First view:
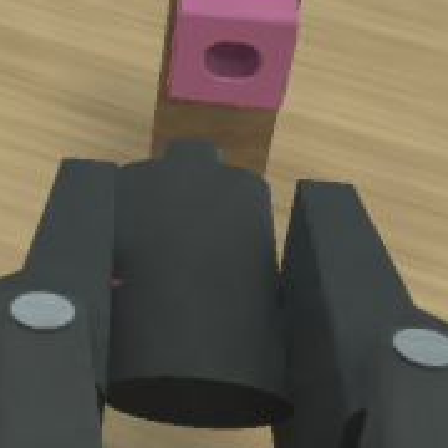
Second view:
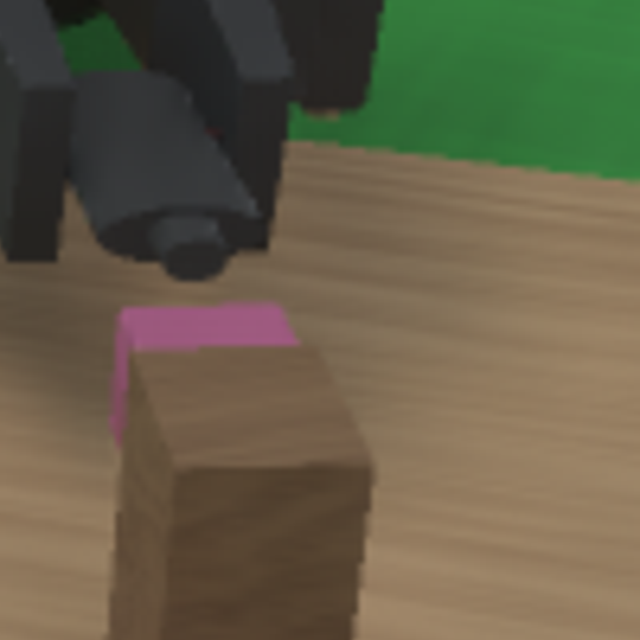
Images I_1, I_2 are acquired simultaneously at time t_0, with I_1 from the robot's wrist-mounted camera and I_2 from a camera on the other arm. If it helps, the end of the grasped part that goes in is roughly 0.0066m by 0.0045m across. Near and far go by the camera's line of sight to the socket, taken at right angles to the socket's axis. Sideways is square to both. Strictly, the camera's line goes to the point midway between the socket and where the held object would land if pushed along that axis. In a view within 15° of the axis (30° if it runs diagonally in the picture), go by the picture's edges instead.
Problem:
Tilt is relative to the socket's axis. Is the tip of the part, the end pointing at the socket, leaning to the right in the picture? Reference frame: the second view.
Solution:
Yes
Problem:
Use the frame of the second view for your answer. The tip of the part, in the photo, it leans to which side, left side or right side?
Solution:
right
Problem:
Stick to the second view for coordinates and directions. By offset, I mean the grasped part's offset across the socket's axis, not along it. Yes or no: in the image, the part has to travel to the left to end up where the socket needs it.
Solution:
Yes
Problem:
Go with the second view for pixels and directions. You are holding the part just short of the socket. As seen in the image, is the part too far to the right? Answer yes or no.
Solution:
Yes
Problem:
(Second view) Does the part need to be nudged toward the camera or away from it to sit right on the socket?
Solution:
Toward it
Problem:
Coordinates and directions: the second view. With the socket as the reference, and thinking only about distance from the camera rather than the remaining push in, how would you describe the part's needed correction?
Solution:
Closer to the camera
